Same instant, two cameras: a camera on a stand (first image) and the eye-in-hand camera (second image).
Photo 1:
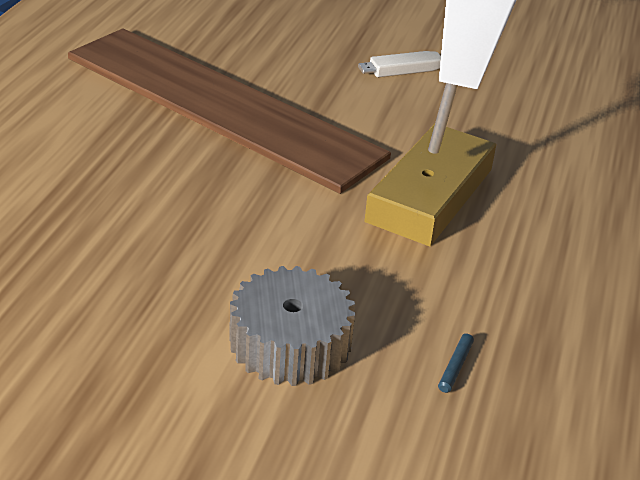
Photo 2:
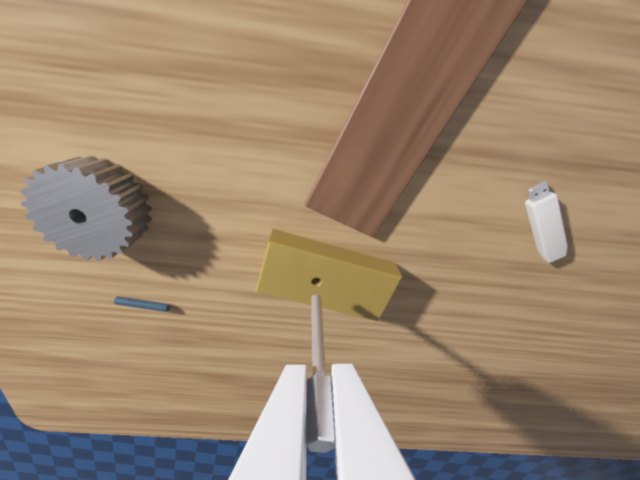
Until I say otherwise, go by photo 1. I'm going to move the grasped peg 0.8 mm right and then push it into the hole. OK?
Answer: No. That move goes the wrong way. Tilt the grasped peg's tail end 6° left, pivoting on its tip. Shift the grasped peg 0.8 mm left. Then push it straight in.
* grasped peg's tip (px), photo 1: [433, 150]
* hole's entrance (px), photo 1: [427, 173]
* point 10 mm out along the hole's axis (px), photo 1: [431, 152]
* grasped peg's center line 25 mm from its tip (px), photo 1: [448, 97]
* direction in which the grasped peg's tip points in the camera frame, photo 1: [-0.16, 0.78, 0.60]
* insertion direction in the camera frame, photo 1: [-0.06, 0.79, 0.61]
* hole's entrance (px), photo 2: [316, 281]
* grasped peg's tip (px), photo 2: [316, 297]
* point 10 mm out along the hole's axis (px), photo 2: [316, 294]
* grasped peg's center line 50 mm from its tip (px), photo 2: [320, 414]
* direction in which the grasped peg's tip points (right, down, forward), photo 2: [-0.04, -0.54, 0.84]
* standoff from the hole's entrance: 11.0 mm
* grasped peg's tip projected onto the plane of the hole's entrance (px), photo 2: [316, 283]
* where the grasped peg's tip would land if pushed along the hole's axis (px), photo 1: [429, 173]
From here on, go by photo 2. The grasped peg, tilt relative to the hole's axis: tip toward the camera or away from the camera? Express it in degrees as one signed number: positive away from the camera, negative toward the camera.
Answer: -6
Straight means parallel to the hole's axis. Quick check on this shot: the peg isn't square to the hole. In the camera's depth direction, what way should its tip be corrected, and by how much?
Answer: Away from the camera, 6°
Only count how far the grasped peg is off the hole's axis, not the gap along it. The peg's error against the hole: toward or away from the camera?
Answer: Away
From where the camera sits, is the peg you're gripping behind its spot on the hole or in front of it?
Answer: Behind
